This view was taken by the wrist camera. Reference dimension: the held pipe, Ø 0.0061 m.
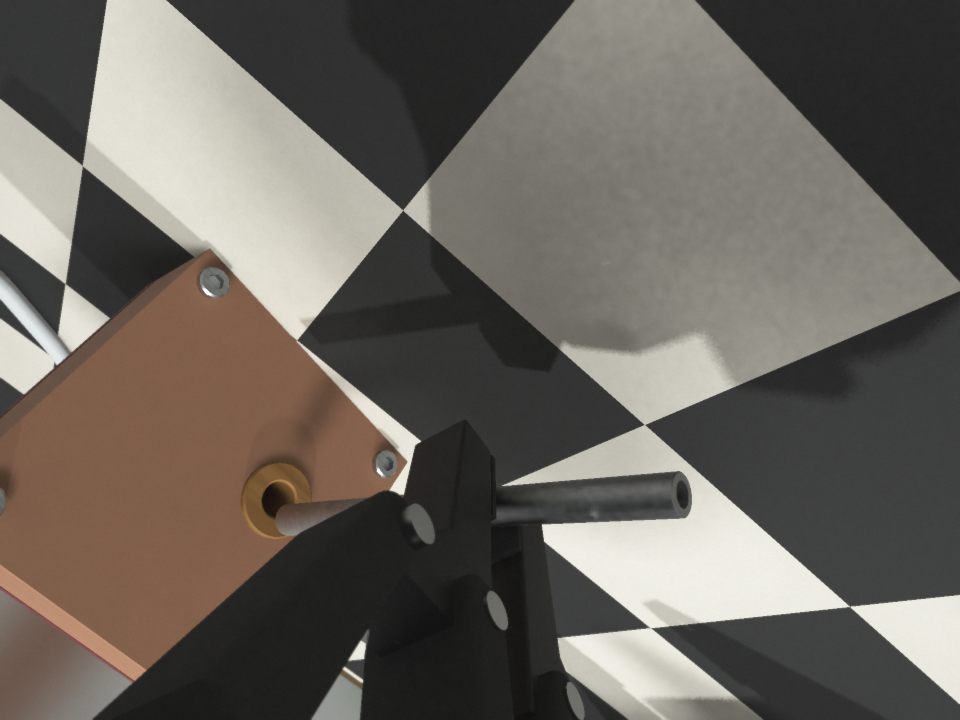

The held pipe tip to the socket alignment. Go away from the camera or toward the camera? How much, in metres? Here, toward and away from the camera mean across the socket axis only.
Away, 0.004 m
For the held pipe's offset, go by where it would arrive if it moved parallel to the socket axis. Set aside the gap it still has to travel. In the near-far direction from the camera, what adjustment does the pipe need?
Move it farther from the camera.
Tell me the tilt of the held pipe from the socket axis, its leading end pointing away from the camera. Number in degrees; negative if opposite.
-6
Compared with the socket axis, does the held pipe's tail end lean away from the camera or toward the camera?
Away
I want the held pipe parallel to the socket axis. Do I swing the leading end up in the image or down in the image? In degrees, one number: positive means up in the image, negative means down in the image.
+1
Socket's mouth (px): (279, 499)
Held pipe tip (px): (288, 519)
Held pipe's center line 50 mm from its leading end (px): (482, 507)
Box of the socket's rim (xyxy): [263, 481, 295, 518]
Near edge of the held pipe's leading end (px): (275, 520)
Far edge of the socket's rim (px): (295, 499)
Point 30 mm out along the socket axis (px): (361, 495)
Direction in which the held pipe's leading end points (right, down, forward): [-0.78, 0.17, 0.61]
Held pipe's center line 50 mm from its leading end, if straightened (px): (457, 516)
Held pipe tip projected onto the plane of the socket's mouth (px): (263, 520)
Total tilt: 7°
